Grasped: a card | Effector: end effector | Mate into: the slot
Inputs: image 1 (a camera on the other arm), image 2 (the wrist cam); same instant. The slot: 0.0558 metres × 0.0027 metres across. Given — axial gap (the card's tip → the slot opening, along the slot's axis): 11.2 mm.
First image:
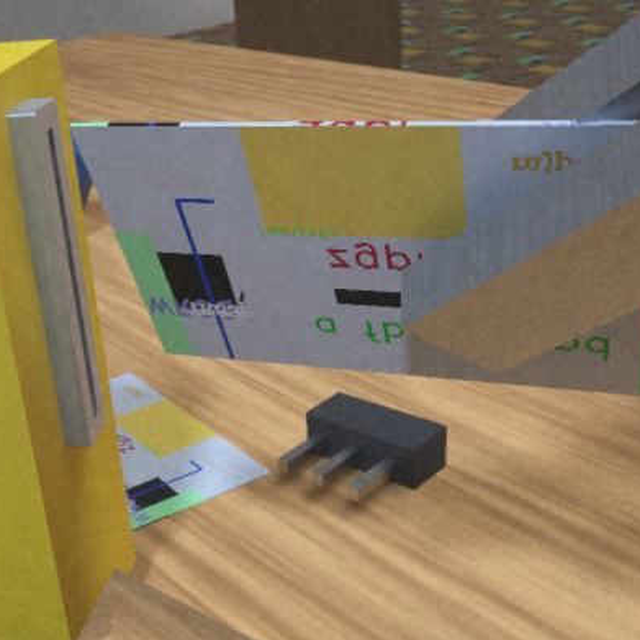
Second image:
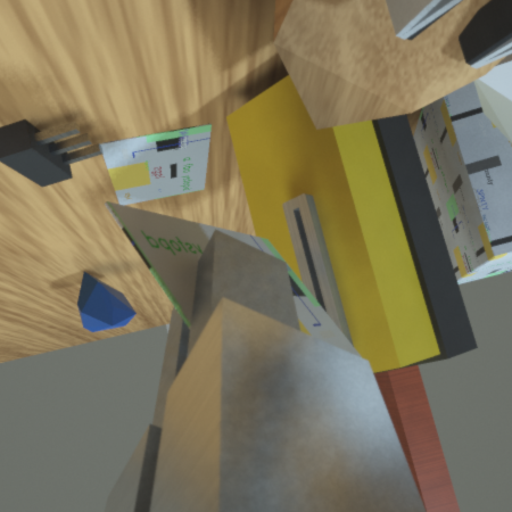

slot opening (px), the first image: (74, 282)
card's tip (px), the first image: (122, 250)
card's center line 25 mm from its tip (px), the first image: (257, 257)
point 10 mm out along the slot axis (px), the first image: (127, 281)
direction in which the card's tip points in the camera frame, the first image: [-0.91, -0.11, 0.40]
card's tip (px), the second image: (311, 296)
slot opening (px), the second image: (314, 278)
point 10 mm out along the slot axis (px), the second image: (299, 279)
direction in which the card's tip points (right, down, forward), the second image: [0.49, 0.01, 0.87]
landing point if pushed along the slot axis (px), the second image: (328, 294)
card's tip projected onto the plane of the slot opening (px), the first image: (61, 252)
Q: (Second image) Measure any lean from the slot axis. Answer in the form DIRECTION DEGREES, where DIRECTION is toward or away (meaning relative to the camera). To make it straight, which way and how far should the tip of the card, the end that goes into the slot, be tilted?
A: toward 11.4
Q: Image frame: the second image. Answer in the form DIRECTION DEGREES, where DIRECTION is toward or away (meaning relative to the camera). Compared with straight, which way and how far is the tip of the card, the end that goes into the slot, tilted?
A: away 11.4
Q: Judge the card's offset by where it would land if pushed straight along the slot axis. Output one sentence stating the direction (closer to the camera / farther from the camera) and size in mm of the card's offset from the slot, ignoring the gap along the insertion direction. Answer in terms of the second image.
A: The card is 5.5 mm closer to the camera.
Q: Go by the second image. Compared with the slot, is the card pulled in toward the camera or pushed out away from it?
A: Pulled in
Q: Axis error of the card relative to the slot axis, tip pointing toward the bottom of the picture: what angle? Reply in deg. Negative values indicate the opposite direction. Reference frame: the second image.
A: 2.5
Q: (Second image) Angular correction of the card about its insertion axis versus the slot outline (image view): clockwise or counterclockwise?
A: clockwise
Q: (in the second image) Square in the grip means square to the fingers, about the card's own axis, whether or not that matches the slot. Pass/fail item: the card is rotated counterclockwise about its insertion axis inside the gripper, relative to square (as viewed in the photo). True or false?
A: False
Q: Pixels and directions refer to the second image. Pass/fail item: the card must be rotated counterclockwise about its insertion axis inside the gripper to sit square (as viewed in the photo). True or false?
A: True
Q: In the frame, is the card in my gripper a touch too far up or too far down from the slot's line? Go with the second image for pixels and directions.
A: down
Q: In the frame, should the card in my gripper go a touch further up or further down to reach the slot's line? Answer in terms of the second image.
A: up
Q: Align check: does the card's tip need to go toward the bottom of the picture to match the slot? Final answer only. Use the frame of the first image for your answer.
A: yes
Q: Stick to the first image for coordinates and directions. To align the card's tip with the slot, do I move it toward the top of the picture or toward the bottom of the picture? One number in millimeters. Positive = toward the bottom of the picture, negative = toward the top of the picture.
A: 5.4
